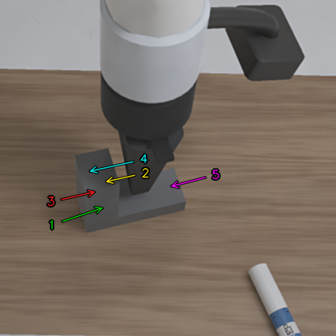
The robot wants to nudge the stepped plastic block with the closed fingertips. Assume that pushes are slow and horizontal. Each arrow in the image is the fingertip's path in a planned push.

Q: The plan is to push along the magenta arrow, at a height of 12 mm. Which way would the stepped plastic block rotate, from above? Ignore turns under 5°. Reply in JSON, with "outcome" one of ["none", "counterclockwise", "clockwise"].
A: {"outcome": "none"}
